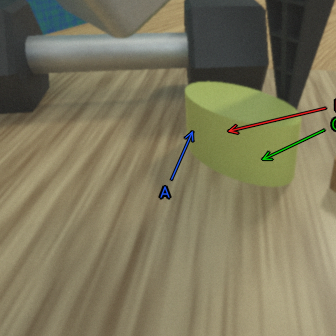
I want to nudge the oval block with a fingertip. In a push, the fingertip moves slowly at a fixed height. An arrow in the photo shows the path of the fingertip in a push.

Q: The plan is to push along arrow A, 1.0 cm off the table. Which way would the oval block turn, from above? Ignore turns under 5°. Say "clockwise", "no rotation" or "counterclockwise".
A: clockwise
